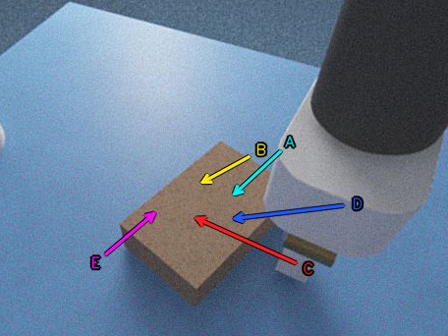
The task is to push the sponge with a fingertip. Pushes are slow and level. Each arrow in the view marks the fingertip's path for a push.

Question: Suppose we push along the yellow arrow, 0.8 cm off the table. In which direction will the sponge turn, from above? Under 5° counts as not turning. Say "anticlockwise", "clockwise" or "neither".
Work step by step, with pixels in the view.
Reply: The push goes from [249, 156] to [202, 182].
In the view, it goes mostly left.
The center of mass is at [208, 217]. Projected to the push's height, it's at [208, 222].
The push's line passes above the center of mass.
Pushing left, above the center of mass, turns it counterclockwise.
Answer: anticlockwise
